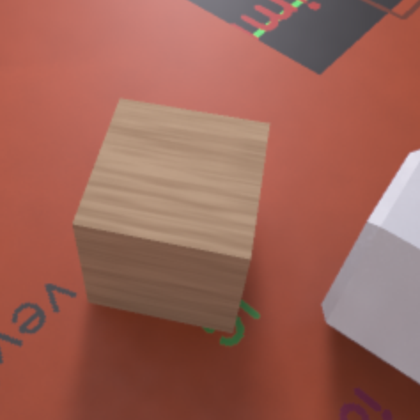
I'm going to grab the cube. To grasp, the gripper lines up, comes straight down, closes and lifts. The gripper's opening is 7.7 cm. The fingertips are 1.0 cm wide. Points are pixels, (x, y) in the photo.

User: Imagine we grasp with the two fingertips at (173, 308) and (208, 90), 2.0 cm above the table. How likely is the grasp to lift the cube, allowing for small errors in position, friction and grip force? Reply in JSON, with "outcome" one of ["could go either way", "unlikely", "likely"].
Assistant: {"outcome": "likely"}
